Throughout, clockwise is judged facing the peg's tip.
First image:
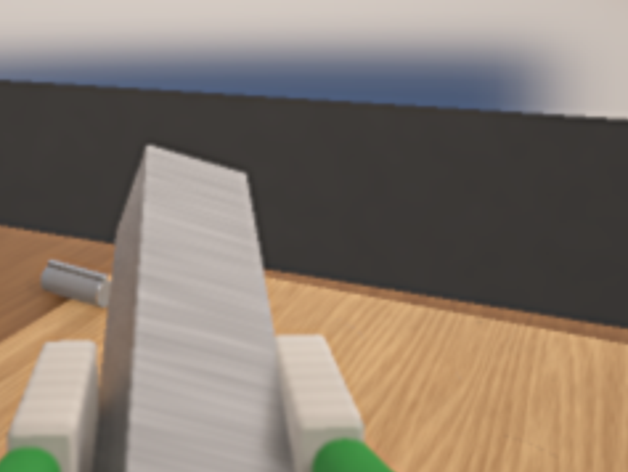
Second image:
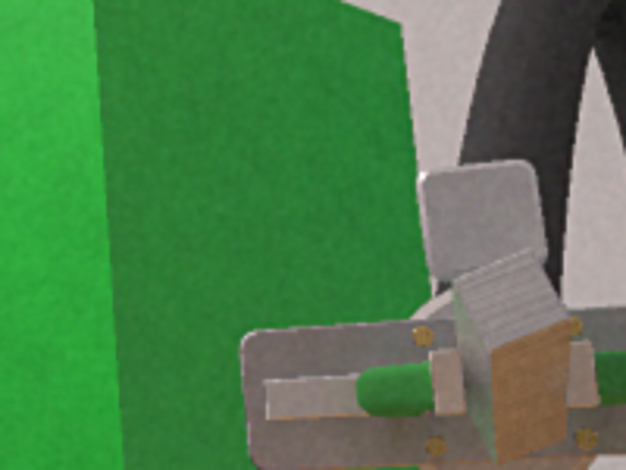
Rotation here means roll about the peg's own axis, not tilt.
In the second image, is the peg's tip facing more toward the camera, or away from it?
Toward

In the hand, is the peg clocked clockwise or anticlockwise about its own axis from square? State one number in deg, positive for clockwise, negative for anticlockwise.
-20

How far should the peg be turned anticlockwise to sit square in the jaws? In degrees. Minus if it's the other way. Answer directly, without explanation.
-20
